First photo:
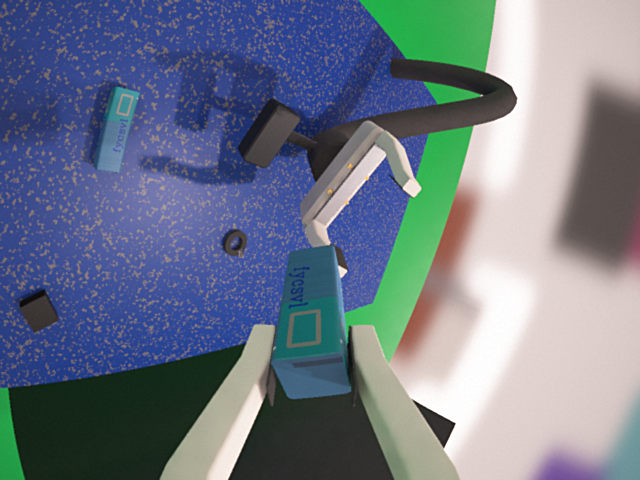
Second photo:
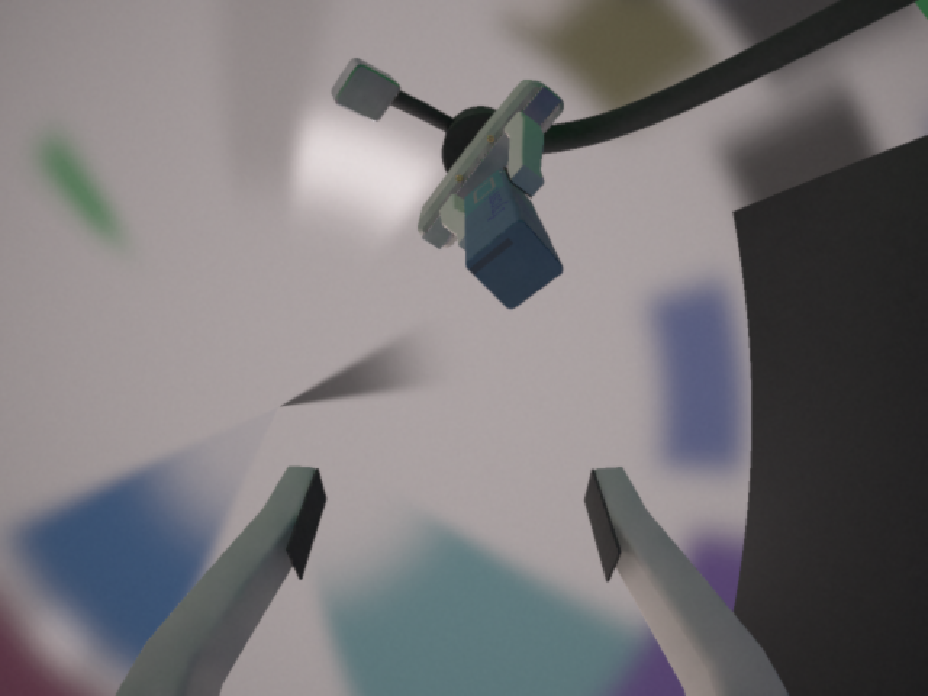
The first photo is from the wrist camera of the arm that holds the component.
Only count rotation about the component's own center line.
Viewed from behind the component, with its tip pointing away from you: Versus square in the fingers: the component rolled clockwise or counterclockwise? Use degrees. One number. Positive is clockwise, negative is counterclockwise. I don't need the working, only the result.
-11.3
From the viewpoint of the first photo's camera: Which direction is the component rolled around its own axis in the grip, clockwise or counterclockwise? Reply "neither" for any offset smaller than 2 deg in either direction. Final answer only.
counterclockwise
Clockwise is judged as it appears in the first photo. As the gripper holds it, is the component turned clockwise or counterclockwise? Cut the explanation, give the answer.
counterclockwise
